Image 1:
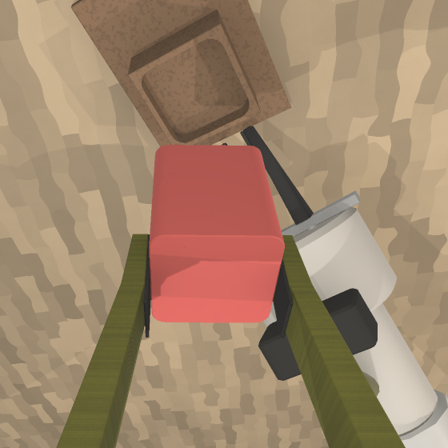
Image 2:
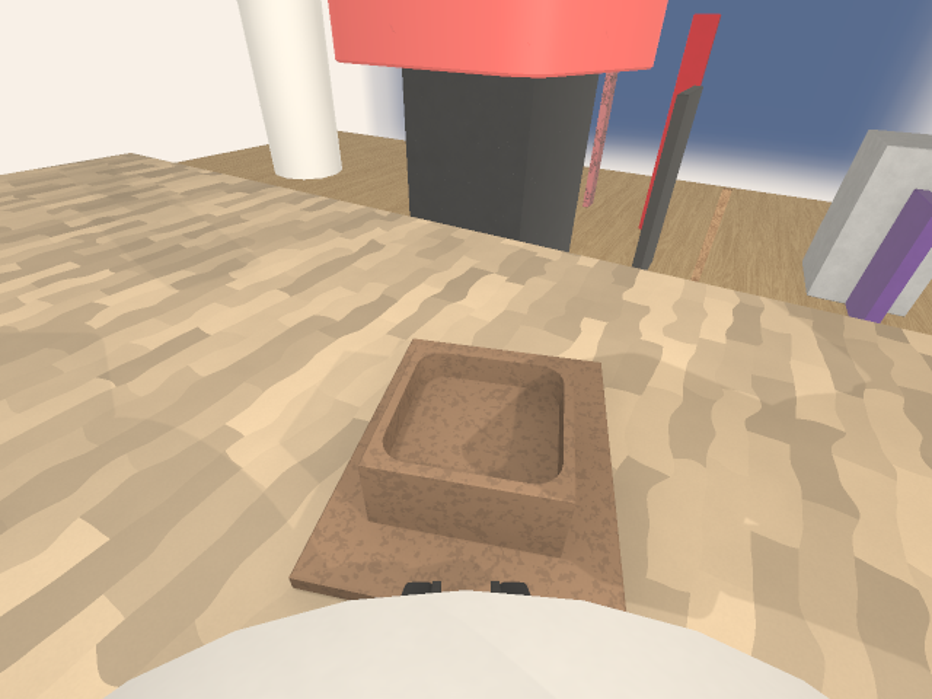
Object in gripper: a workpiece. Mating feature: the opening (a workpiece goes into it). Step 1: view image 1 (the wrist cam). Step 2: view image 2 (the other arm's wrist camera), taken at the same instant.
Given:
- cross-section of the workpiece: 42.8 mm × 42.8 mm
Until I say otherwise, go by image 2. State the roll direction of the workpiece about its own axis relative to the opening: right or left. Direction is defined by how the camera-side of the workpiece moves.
left
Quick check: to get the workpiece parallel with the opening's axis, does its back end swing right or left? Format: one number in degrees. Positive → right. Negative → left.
0
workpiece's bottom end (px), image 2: (497, 65)
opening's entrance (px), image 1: (196, 94)
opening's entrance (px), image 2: (480, 407)
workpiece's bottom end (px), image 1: (206, 189)
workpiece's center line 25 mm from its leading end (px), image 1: (209, 227)
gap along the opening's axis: 85.8 mm
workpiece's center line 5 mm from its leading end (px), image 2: (499, 30)
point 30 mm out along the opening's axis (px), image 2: (485, 322)
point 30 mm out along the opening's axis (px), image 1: (198, 120)
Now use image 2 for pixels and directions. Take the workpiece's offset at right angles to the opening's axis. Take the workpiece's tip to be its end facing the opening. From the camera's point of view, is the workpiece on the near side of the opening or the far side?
The near side.
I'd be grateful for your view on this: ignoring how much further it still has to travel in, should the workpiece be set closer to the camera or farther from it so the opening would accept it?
farther
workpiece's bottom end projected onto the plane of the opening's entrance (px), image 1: (198, 99)
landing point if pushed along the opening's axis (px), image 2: (478, 415)
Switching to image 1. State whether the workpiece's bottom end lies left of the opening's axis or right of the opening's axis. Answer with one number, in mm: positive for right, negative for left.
1.2
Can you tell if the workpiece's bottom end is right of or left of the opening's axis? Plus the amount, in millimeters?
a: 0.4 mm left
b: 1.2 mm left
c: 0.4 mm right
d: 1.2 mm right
d
